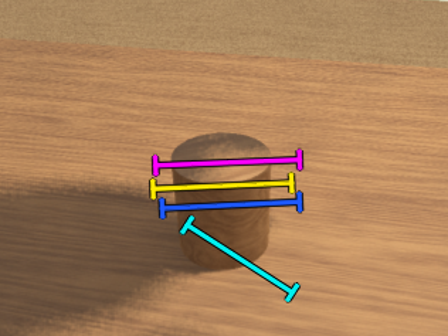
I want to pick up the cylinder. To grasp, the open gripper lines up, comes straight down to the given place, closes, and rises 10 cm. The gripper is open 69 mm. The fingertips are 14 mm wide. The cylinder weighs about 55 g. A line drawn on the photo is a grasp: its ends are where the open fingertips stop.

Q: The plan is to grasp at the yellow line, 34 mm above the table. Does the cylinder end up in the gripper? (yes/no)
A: yes
